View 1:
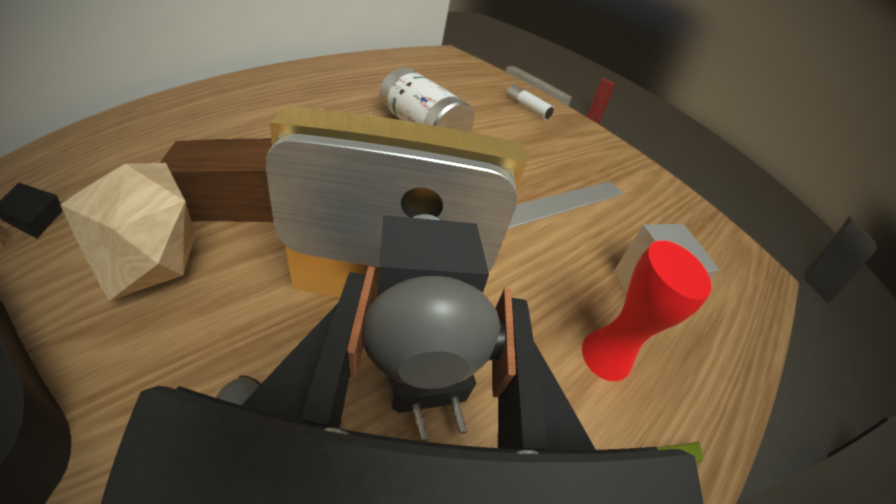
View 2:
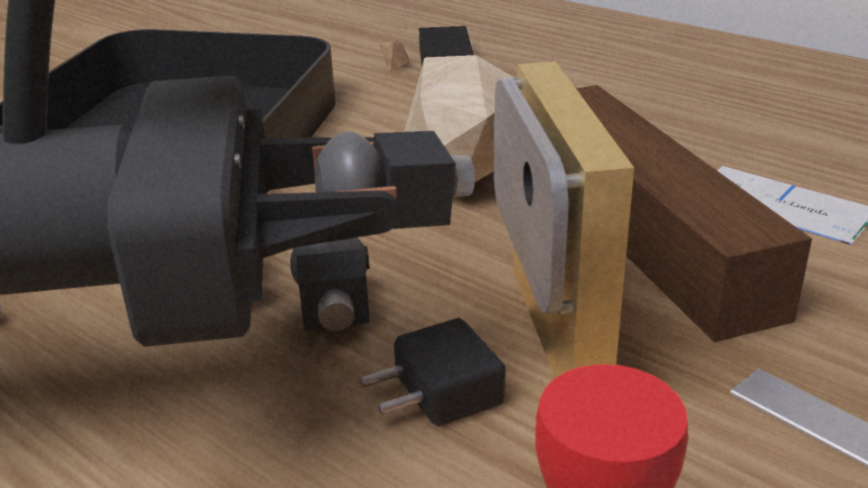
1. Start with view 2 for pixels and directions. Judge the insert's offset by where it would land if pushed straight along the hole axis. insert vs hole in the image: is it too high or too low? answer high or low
high
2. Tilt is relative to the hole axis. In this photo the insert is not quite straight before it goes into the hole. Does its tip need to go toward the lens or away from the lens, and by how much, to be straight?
Toward the lens, 9°
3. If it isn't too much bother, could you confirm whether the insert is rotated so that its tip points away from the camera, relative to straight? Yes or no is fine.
Yes
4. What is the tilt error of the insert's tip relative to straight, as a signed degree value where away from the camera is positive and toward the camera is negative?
+9°
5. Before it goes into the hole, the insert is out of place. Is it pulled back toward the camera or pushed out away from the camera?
Pulled back
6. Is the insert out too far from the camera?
No
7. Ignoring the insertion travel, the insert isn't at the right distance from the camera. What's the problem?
It's too close to the camera.
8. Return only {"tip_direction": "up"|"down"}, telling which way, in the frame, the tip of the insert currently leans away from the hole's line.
{"tip_direction": "down"}
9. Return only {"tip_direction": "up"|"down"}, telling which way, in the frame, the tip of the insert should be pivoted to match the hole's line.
{"tip_direction": "up"}
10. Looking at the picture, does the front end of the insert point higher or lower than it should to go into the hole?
lower
